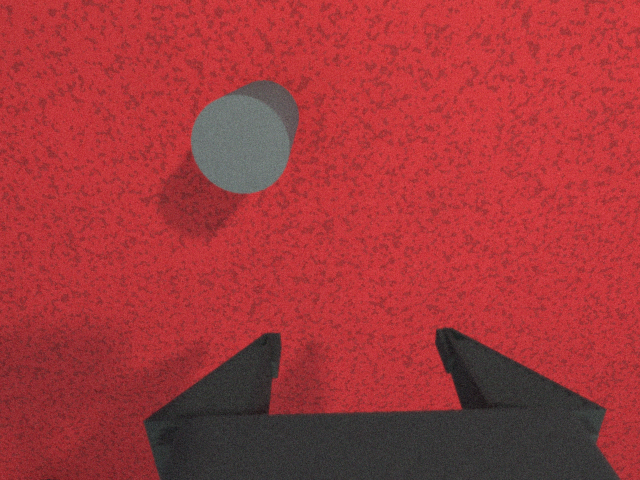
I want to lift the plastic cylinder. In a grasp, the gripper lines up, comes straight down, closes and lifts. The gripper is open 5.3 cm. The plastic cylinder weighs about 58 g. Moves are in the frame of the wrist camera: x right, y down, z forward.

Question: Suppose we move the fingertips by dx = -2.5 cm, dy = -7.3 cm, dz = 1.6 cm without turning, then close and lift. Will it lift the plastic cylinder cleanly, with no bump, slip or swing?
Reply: No

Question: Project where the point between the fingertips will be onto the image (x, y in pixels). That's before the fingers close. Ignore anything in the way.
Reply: (287, 136)

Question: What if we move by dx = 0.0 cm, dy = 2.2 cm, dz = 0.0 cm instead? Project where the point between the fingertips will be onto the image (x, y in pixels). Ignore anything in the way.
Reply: (358, 400)

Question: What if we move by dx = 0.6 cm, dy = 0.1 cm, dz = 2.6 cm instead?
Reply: (367, 326)

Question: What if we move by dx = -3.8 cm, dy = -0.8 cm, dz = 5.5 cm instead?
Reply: (268, 294)

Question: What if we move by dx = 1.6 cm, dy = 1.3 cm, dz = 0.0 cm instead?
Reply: (403, 375)
